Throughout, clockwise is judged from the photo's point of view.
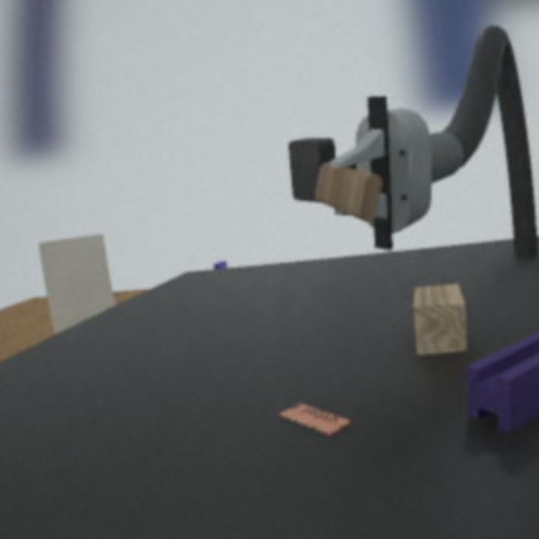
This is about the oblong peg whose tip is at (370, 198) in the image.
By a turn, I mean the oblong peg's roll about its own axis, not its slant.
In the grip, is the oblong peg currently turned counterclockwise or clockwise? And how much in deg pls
16.7 deg clockwise

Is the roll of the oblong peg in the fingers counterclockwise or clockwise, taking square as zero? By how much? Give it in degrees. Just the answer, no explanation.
16.7 deg clockwise
